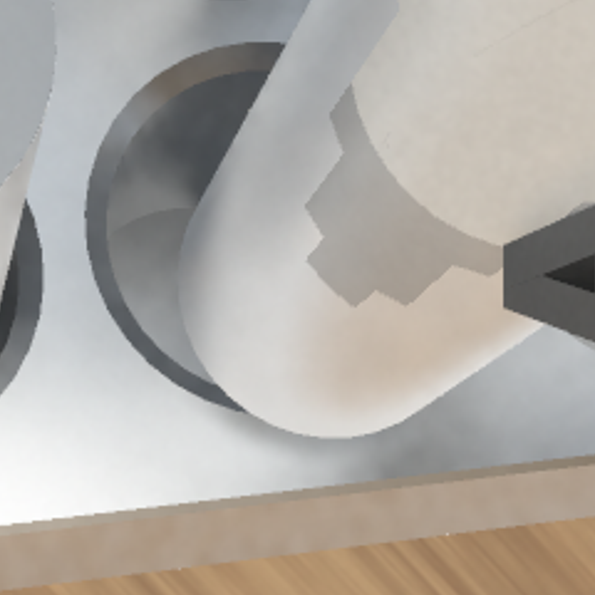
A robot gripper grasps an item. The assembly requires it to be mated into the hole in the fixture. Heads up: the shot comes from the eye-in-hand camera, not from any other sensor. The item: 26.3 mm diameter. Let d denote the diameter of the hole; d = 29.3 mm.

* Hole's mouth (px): [275, 229]
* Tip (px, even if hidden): [327, 289]
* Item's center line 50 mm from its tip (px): [450, 154]
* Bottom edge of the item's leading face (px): [326, 424]
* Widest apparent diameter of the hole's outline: 337 px
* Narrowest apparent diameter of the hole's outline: 317 px
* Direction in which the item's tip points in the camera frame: [-0.26, 0.01, 0.96]
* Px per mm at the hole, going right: 11.2
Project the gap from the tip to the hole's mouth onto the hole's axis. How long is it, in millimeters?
Unclear when looking along the axis: roughly 0 to 22 mm. A look from the side would help.
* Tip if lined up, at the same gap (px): [282, 218]
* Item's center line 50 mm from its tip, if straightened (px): [450, 154]
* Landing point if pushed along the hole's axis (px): [318, 299]
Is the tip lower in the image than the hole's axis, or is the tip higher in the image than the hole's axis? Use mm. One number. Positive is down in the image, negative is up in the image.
+6.0
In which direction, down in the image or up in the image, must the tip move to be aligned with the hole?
Up
